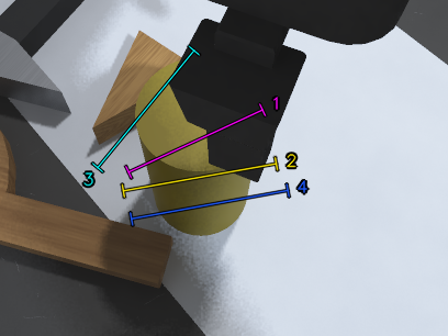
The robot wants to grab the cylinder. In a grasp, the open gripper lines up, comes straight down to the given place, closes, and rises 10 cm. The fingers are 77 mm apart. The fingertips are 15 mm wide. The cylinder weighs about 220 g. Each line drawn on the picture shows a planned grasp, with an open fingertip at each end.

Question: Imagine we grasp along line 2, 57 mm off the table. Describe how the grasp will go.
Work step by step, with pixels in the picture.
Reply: Open fingertips: [123, 190] and [276, 163]
Way in: clear.
The fingers overlap it by 43 mm from their tips.
Width at the pads: 53 mm
Once gripped, the pads press on it about 15° from head-on.
Weight: about 220 g
Center of mass: [200, 156], 14 mm horizontally from the middle of where it's gripped
The pads can hold that.
Answer: It's held firmly, and lifts cleanly.
